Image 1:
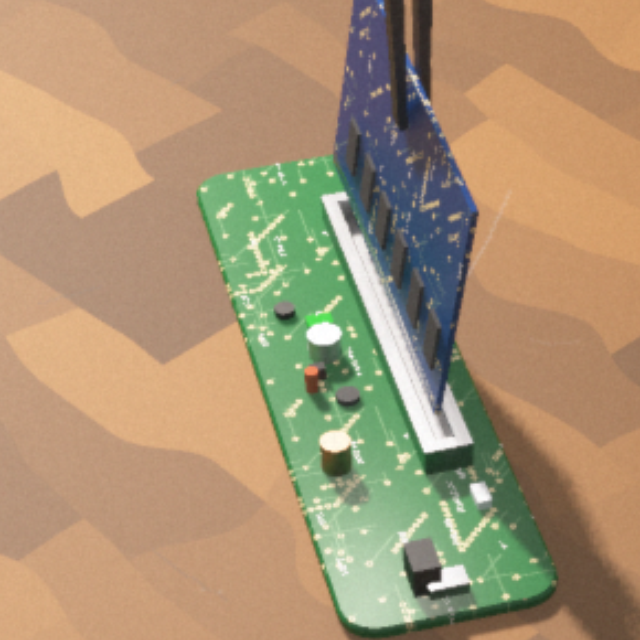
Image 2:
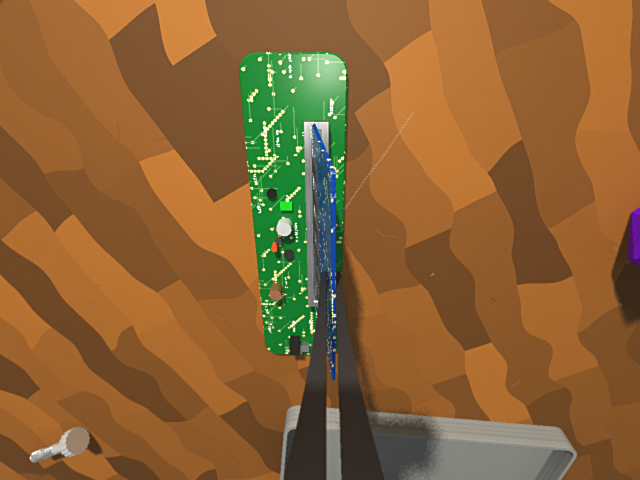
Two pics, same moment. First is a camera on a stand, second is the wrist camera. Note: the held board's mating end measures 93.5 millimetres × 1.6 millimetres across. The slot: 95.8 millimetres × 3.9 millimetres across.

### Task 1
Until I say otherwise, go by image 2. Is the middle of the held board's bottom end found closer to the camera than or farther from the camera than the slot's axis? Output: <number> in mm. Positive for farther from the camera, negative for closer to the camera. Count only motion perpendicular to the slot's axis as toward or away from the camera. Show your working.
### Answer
Image 2: leading end at [316, 218], slot at [317, 225]
Image 1: leading end at [383, 281], slot at [392, 311]
Let g be the gap along the axis, d the offset away from image 2's camera, and s the offset to the right in image 2
s ≈ -0.9 mm
In image 2 it looks -3.7 mm out along the axis: 0.41 g + 0.91 d + 0.01 s = -3.7
In image 1 it looks 7.4 mm out along the axis: 0.79 g - 0.61 d + 0.09 s = 7.4
Solving: g = 4.7 mm, d = -6.2 mm
Answer: -6.2

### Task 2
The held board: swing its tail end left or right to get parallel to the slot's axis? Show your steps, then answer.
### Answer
Leading end at [316, 218]
50 mm back along its center line: [329, 280]
If it were straight, that would be at [312, 270]
The difference has a component of 18.6 px right
At about 2.65 px/mm, that's 18.6 / 2.65 = 7.0 mm
Its tail end leans asin(7.0 / 50) = 8° that way, so its leading end points left
Answer: left

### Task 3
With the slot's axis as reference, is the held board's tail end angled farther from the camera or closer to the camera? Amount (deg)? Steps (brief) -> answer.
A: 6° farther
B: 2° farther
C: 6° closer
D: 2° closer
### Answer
If it were straight, the held board would be seen about 23° from end-on
It's seen about 29° from end-on
Its tail end leans 29 - 23 = 6° farther from the camera, so its leading end points closer to the camera
Answer: A

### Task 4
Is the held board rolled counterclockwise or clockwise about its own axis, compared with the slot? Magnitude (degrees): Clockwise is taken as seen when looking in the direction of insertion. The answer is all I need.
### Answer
counterclockwise, 1°
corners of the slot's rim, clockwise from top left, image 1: [338, 202], [353, 199], [452, 435], [436, 438]
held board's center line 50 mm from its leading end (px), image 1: [410, 113]
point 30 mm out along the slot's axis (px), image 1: [388, 209]
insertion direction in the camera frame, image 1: [0.03, 0.73, 0.69]
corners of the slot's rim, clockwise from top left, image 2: [312, 131], [320, 131], [321, 301], [314, 301]
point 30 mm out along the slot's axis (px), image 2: [315, 253]
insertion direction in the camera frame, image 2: [0.02, -0.45, 0.89]
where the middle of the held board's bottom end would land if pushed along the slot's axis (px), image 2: [316, 214]
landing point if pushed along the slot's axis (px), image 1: [384, 297]

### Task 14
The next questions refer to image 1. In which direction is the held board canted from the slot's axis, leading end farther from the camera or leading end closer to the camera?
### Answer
farther
